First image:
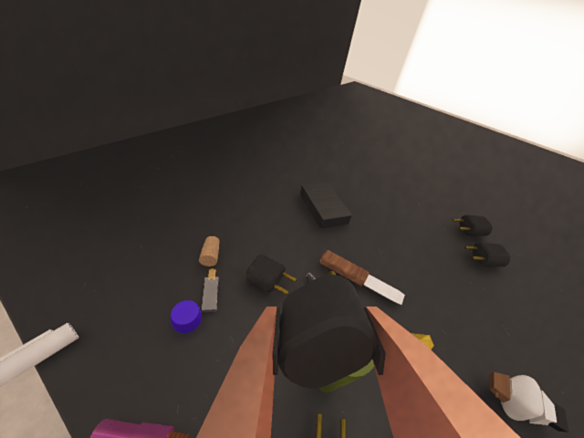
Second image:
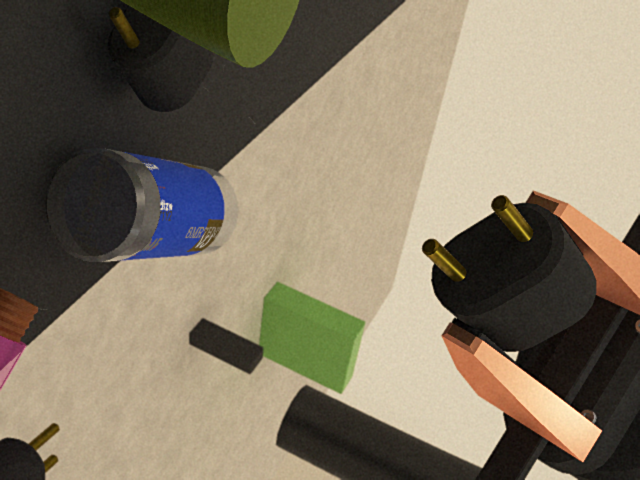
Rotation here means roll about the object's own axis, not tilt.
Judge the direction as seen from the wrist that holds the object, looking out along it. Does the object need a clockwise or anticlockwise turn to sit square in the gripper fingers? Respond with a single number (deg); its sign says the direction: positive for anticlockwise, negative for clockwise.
-31
